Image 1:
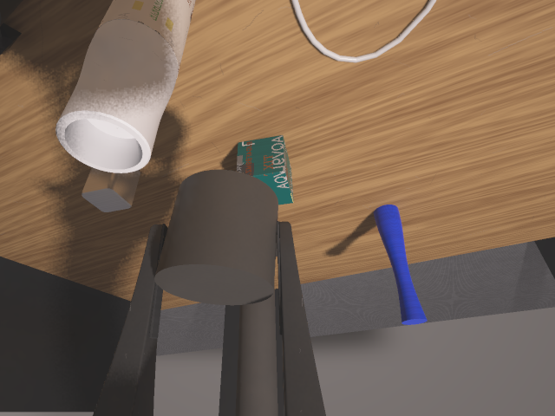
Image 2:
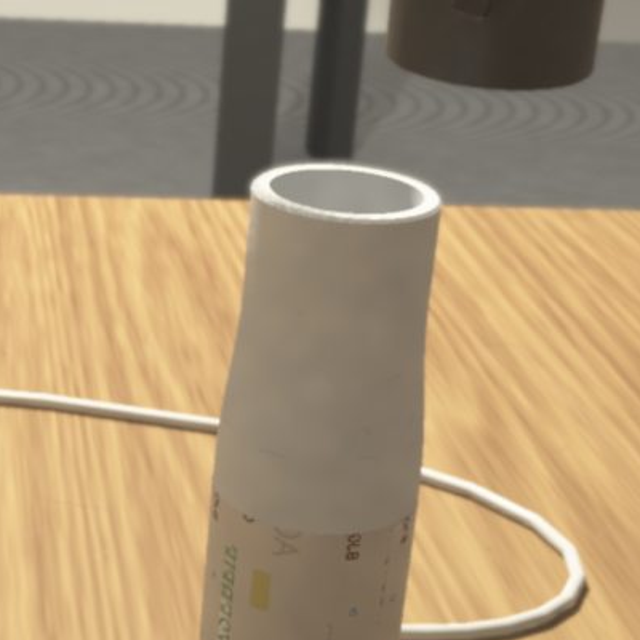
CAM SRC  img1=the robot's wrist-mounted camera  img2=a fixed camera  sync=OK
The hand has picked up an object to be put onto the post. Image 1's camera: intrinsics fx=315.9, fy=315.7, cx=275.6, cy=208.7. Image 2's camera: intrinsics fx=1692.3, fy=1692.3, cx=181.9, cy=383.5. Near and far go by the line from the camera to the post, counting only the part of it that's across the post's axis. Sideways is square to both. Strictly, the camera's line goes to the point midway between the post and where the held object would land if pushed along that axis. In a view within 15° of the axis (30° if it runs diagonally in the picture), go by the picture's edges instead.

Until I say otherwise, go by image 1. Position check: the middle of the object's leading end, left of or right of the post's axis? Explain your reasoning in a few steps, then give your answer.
Leading end at [229, 201], post at [105, 146]
Gap along the axis ≈ 13.8 mm
Pushed straight on, it lands at [231, 170]
Its miss has a component of 127.9 px right
Scale that way ≈ 3.04 px/mm
Offset = 127.9 / 3.04 = 42.1 mm
Answer: right
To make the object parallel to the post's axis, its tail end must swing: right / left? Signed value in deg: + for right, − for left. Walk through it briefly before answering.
Leading end at [229, 201]
30 mm back along its center line: [215, 285]
If it were straight, that would be at [223, 285]
The difference has a component of 6.8 px left
At about 3.39 px/mm, that's 6.8 / 3.39 = 2.0 mm
Its tail end leans asin(2.0 / 30) = 4° that way, so its leading end points right
Answer: 4
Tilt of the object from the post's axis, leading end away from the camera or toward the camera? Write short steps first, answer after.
Leading end at [229, 201]
30 mm back along its center line: [215, 285]
If it were straight, that would be at [223, 285]
The difference has a component of 1.4 px away from the camera
At about 1.42 px/mm, that's 1.4 / 1.42 = 1.0 mm
Its tail end leans asin(1.0 / 30) = 2° that way, so its leading end points toward the camera
Answer: toward
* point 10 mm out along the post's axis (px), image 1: [96, 169]
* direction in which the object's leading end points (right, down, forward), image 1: [0.05, -0.84, 0.55]
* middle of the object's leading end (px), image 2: [488, 59]
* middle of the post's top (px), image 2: [346, 190]
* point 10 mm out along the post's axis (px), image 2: [353, 124]
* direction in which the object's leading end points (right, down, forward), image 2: [-0.05, 0.89, 0.46]
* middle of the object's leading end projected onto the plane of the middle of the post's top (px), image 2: [477, 141]
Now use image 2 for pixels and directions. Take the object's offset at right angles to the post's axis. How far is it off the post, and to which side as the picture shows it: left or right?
19.3 mm to the right
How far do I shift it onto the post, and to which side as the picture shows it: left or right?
19.3 mm to the left
